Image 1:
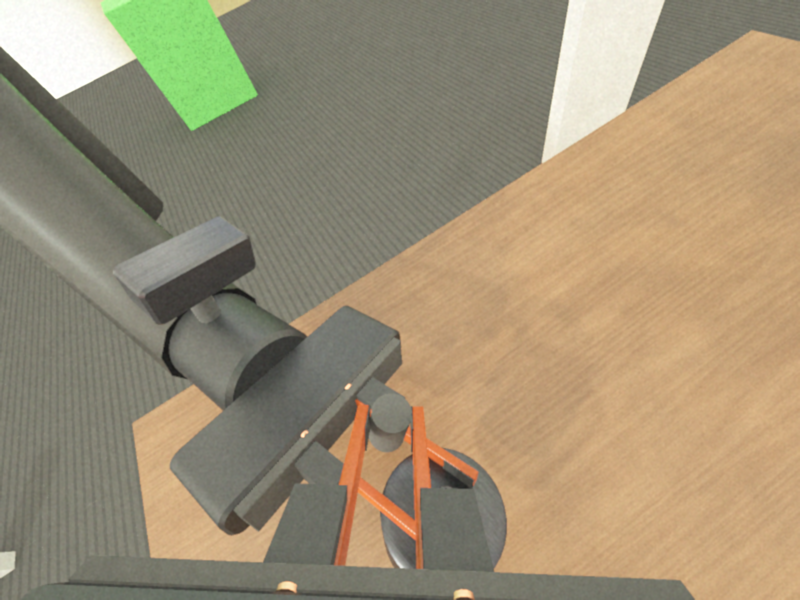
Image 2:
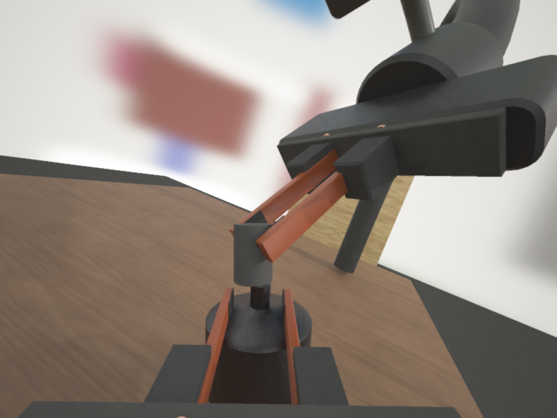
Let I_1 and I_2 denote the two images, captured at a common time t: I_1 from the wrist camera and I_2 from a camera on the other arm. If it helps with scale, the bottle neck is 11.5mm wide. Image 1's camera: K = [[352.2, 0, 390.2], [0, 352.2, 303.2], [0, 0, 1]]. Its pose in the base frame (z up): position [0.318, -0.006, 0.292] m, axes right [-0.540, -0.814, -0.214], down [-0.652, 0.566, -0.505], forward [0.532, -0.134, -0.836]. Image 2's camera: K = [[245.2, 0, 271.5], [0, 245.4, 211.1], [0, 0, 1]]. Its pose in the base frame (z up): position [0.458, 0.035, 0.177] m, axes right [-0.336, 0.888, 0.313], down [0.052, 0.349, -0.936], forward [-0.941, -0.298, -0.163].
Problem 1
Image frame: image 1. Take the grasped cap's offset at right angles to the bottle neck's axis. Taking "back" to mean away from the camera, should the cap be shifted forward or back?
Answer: forward

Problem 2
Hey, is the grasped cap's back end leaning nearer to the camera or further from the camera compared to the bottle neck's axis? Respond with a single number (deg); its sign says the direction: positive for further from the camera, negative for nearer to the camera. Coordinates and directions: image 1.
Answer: -1

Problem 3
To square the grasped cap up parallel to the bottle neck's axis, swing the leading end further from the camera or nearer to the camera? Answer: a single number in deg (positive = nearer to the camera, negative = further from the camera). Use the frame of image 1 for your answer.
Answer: 1

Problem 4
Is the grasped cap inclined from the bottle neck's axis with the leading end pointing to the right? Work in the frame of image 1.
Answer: no
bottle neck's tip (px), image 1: (447, 499)
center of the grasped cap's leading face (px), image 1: (386, 433)
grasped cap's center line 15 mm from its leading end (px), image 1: (389, 420)
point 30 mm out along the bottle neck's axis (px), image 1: (455, 479)
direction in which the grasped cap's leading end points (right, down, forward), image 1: [-0.10, 0.64, 0.76]
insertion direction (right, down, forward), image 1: [0.02, 0.67, 0.74]
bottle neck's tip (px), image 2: (260, 282)
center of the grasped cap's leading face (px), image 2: (253, 280)
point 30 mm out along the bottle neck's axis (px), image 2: (262, 231)
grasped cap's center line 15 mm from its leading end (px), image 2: (253, 245)
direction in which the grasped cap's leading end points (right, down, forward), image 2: [0.00, 1.00, 0.01]
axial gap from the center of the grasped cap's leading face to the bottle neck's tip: 16.0 mm
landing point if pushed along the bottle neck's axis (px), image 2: (251, 316)
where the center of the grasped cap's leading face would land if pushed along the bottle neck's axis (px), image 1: (387, 447)

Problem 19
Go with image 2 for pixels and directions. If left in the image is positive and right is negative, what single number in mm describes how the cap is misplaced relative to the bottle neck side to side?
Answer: +3.7 mm

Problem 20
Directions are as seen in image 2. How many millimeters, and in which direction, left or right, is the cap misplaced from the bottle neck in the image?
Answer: 3.7 mm, left
